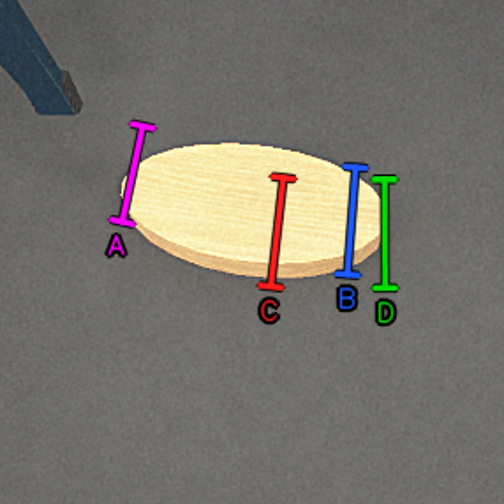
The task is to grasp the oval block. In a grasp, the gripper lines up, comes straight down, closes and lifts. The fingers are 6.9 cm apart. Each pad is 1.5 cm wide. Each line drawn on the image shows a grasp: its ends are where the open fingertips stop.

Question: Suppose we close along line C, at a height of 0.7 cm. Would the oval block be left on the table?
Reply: Yes.
